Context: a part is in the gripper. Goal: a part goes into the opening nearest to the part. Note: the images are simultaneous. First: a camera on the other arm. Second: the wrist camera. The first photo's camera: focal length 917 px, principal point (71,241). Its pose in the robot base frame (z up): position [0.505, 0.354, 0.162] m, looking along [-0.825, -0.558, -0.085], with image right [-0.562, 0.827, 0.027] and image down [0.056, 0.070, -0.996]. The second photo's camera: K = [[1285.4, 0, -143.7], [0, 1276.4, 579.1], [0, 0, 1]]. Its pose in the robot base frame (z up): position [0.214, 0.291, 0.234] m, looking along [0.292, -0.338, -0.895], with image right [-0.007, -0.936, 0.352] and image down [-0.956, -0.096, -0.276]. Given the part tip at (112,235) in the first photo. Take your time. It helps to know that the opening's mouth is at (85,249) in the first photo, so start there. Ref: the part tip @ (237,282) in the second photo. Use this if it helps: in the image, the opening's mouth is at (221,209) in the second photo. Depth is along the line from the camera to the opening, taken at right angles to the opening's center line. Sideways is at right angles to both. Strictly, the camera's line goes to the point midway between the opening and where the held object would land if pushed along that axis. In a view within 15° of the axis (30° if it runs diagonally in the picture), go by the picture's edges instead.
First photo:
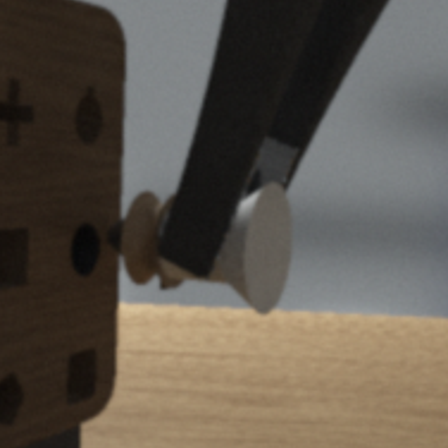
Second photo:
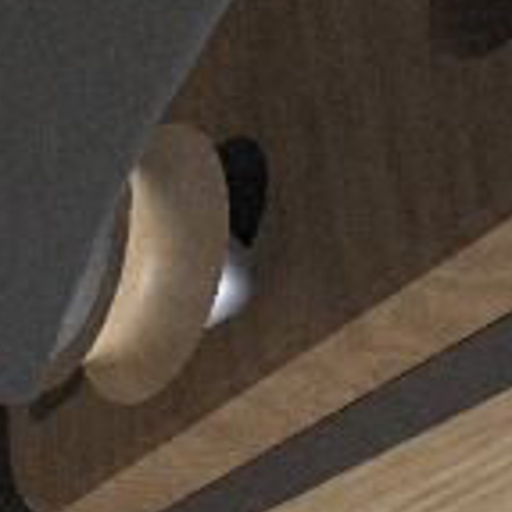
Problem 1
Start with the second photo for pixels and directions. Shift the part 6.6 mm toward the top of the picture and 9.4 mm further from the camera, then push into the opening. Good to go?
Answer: Yes. It's already straight, so go ahead.
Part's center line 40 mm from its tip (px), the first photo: (242,246)
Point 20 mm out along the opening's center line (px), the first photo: (147,255)
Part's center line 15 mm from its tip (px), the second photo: (105,259)
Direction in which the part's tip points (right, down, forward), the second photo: [0.94, 0.07, 0.34]
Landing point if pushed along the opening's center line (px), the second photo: (252,285)
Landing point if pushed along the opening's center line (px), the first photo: (106,235)
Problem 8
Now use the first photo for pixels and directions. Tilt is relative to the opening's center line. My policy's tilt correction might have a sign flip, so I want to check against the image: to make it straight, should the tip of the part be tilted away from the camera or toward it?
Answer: The tip should be tilted away from the camera.
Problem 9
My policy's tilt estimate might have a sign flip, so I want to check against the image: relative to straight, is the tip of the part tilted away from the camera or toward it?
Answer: The tip is tilted toward the camera.
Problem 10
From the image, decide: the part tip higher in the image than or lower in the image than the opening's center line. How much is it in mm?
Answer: Higher, 4.6 mm
